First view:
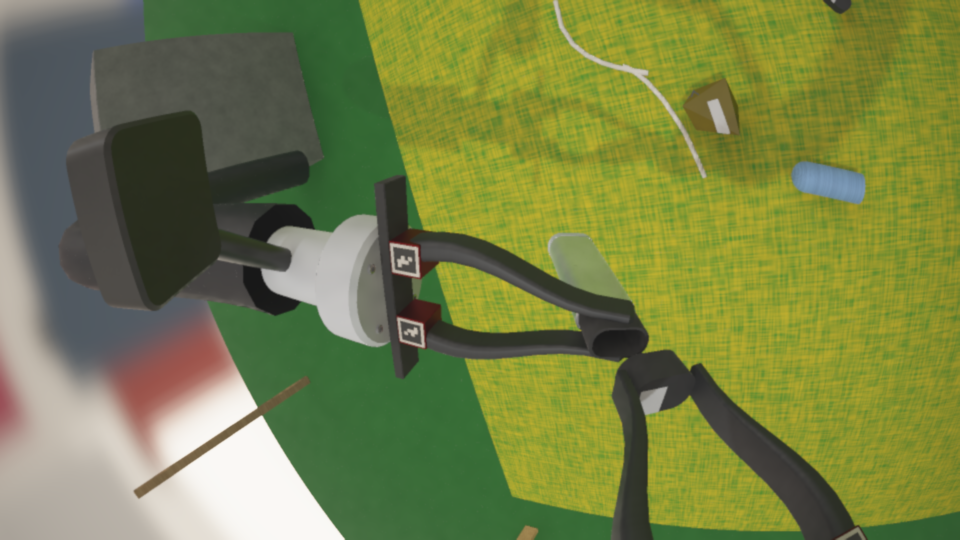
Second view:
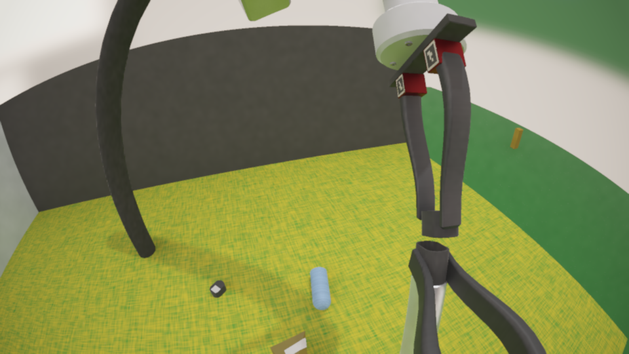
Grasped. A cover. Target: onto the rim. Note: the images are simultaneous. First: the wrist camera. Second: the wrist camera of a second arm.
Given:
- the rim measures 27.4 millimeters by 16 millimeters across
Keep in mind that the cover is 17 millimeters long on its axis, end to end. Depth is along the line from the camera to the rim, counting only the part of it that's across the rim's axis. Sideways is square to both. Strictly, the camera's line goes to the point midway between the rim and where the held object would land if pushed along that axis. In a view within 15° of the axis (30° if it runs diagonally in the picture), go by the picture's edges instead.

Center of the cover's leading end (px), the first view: [646, 369]
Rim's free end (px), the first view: [619, 343]
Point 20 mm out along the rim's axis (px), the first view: [633, 374]
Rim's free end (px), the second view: [432, 245]
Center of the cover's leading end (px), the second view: [439, 235]
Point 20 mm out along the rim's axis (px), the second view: [434, 214]
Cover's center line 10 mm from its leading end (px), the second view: [439, 221]
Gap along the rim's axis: 2 mm
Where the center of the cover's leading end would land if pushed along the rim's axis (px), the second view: [439, 238]
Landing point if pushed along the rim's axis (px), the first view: [644, 366]
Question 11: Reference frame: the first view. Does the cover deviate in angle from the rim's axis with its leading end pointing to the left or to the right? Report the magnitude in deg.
6° left
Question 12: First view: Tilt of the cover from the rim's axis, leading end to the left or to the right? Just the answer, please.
Left
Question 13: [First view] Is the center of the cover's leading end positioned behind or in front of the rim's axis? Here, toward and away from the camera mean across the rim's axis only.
Behind
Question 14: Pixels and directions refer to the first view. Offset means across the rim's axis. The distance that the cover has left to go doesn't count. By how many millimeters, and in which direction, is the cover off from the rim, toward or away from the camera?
20 mm away from the camera
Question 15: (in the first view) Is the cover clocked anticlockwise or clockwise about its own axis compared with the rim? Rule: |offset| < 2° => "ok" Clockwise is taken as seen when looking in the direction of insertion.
ok
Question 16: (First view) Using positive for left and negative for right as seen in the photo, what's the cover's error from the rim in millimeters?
-6 mm
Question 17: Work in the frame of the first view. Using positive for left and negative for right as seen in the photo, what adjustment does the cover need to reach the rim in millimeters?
+6 mm
